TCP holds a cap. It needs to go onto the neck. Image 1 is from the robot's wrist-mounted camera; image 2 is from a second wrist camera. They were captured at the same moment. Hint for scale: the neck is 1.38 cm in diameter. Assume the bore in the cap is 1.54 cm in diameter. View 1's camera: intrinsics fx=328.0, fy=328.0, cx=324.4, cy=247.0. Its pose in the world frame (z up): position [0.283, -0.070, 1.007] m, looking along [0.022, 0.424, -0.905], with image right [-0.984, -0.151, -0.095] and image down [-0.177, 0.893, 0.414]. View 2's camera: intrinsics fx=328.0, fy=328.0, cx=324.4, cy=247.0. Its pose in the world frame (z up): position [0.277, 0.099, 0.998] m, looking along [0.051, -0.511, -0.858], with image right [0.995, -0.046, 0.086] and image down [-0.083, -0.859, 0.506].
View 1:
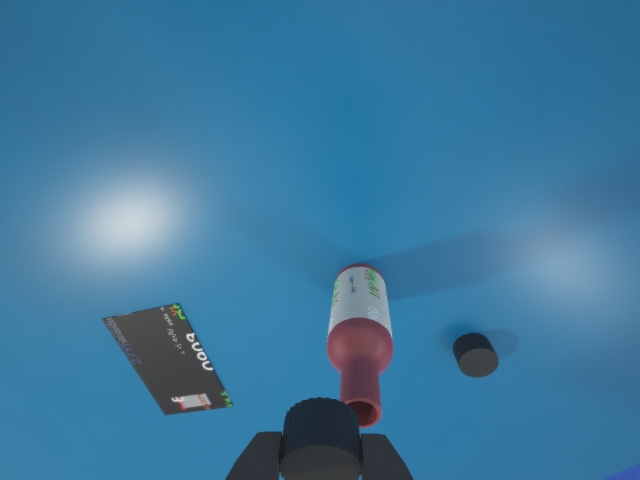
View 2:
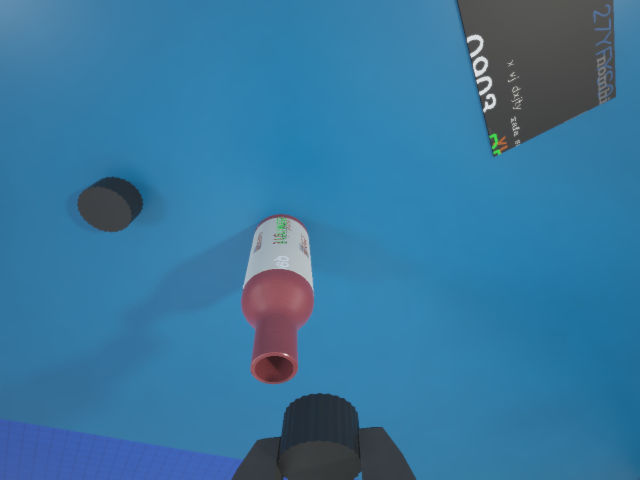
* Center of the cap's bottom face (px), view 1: [321, 421]
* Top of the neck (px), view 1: [359, 413]
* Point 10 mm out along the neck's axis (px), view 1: [359, 443]
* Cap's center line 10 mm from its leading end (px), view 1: [320, 459]
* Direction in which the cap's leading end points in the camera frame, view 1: [0.01, -0.47, 0.88]
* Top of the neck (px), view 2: [274, 369]
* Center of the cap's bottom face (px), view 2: [321, 418]
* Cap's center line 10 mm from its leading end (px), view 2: [320, 455]
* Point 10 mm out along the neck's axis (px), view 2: [272, 400]
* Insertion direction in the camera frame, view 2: [-0.09, -0.51, 0.86]
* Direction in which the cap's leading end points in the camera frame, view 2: [0.01, -0.47, 0.88]
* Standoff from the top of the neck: 11 mm
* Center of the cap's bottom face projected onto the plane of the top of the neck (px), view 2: [318, 382]
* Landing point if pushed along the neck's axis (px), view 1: [325, 388]

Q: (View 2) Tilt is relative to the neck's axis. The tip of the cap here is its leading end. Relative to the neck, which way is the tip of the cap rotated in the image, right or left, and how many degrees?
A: Right, 6 degrees

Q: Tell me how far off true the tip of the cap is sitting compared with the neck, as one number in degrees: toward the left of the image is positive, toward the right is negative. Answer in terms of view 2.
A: -6°

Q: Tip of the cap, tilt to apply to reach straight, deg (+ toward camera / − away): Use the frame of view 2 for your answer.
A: 2°

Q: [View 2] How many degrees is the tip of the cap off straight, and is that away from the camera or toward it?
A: 2°, away from the camera

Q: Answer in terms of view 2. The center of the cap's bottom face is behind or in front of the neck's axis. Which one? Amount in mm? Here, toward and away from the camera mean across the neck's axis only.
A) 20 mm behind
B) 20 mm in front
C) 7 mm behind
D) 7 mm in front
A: C

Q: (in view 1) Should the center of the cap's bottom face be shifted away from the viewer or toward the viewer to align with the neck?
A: Away
